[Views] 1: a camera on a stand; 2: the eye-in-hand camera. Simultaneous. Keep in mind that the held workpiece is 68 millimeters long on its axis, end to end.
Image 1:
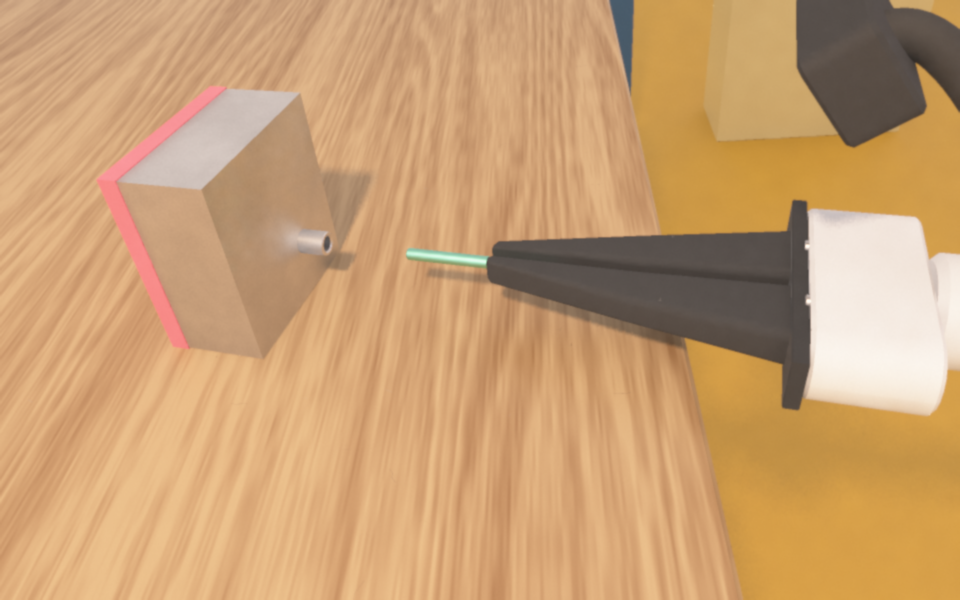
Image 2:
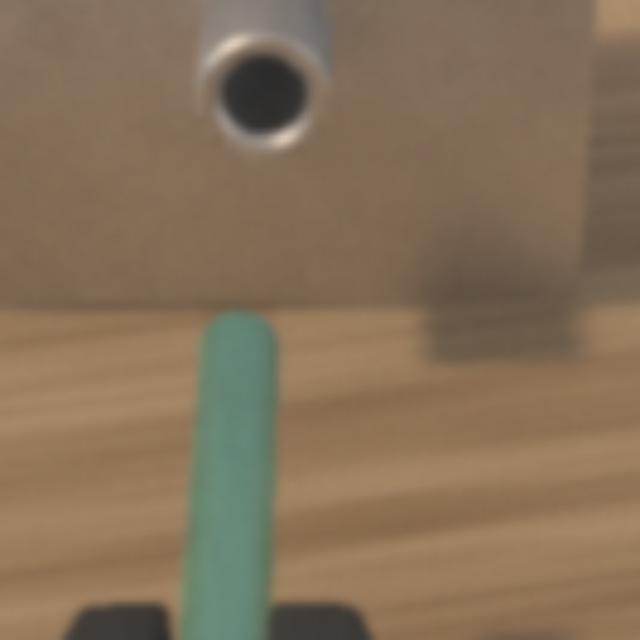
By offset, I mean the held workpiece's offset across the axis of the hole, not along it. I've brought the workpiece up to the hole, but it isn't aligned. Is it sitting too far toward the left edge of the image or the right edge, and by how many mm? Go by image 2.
The left edge, 0.9 mm
